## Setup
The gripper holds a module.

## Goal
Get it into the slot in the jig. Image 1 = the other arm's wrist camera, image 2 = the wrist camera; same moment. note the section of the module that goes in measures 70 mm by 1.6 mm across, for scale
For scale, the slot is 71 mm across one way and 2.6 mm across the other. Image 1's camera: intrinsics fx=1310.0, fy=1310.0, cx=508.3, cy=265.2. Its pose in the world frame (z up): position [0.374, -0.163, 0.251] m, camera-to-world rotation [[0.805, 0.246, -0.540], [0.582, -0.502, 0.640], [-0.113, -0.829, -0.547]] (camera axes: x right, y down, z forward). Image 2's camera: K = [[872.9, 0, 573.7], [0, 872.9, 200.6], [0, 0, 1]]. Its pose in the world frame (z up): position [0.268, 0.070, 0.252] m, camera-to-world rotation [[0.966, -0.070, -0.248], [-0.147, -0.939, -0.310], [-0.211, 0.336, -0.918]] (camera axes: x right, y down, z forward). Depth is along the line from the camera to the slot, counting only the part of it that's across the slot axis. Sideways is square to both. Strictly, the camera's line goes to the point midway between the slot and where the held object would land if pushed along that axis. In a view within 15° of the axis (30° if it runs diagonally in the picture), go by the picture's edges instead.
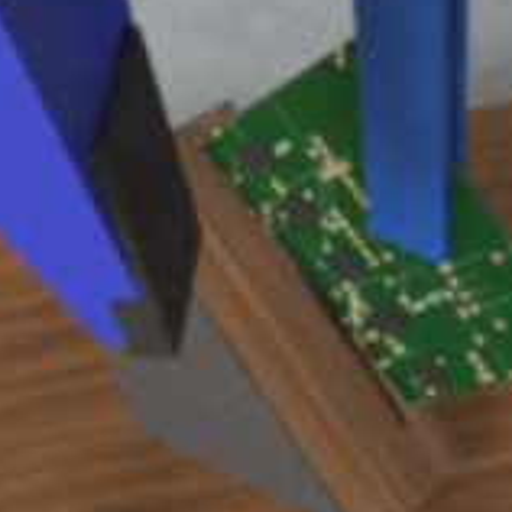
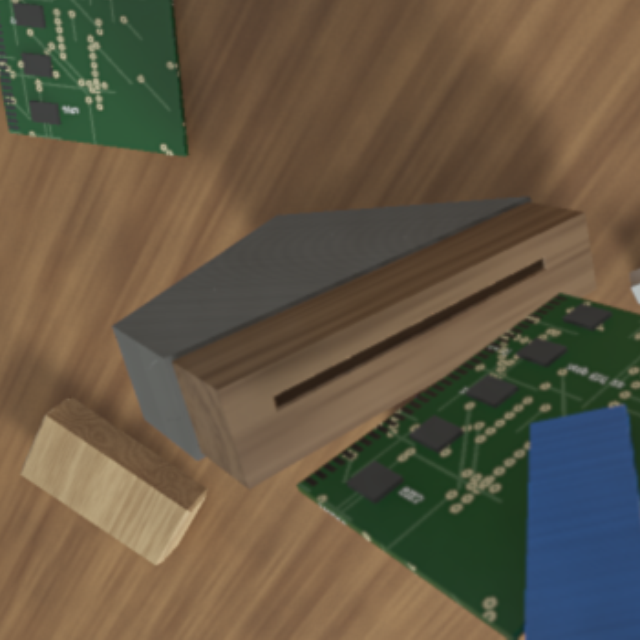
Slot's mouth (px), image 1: [319, 290]
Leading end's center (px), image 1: [307, 275]
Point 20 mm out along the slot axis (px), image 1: [370, 269]
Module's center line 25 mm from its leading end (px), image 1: [374, 247]
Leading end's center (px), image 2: [444, 379]
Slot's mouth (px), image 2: [427, 324]
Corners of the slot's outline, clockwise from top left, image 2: [277, 395], [542, 259], [544, 269], [280, 407]
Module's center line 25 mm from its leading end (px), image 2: [526, 415]
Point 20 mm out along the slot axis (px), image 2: [486, 346]
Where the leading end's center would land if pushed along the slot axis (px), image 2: [413, 366]
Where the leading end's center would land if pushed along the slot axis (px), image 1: [281, 287]
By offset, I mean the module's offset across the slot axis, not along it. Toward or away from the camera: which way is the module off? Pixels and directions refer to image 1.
Toward the camera
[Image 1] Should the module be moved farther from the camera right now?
Yes
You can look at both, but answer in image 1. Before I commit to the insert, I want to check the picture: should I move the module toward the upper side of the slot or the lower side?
Move it toward the lower side in the picture.
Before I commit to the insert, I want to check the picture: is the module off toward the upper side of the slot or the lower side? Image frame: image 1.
It's off toward the upper side in the picture.
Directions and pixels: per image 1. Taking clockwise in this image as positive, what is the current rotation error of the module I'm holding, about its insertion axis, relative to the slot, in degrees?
-6.7°
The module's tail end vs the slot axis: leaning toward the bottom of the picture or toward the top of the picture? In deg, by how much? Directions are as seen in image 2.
0.0 degrees
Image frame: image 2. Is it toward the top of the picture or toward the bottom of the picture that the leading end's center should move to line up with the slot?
Up
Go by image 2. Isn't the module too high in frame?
No
